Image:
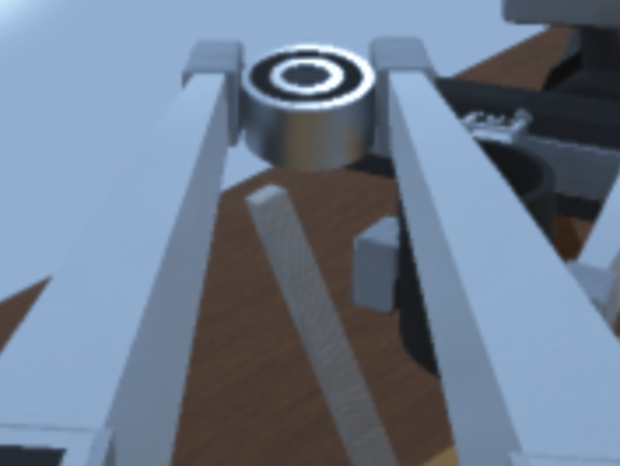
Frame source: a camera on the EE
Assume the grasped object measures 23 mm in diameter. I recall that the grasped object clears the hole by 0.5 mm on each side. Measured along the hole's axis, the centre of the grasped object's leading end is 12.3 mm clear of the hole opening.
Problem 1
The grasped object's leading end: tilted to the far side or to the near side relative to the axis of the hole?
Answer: far side
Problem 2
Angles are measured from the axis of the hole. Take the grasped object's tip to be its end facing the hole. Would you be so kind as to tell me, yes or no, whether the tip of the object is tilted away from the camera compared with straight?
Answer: Yes
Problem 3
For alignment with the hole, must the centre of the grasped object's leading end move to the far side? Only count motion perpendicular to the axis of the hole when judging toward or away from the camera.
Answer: yes
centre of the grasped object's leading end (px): (308, 133)
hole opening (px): (474, 168)
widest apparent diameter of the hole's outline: 136 px
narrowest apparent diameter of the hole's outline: 57 px
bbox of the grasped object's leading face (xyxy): [243, 100, 375, 170]
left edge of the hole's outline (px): (407, 164)
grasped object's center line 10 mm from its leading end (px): (306, 82)
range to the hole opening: 17.3 cm
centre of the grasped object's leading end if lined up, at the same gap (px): (474, 105)
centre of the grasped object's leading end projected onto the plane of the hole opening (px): (310, 197)
